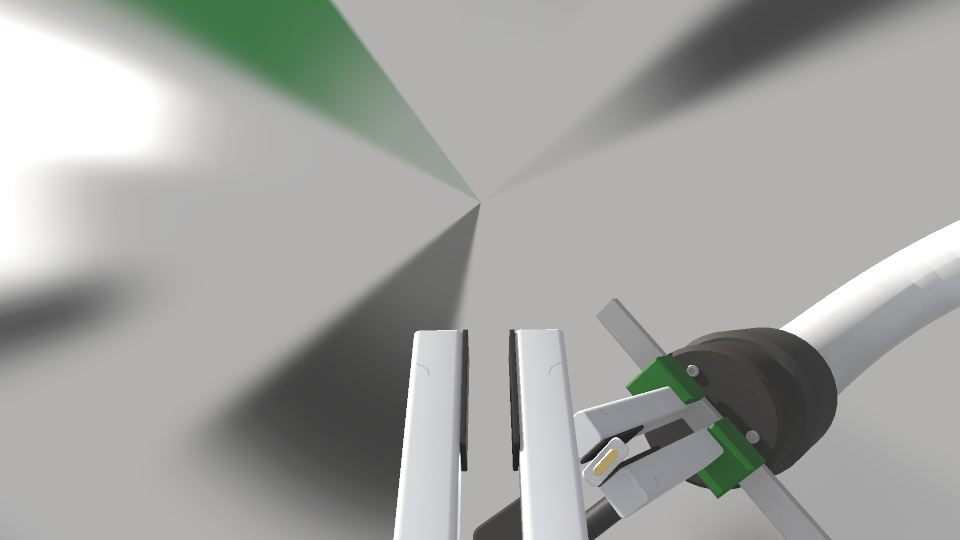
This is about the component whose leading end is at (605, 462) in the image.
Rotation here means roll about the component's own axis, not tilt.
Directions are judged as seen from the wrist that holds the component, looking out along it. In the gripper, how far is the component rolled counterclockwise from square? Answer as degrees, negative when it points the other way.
-9
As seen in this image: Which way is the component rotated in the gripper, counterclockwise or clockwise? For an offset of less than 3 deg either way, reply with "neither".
Counterclockwise
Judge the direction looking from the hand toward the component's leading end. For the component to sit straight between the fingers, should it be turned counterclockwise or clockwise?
Counterclockwise
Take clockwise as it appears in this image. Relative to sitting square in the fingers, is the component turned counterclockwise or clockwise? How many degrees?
9 deg counterclockwise
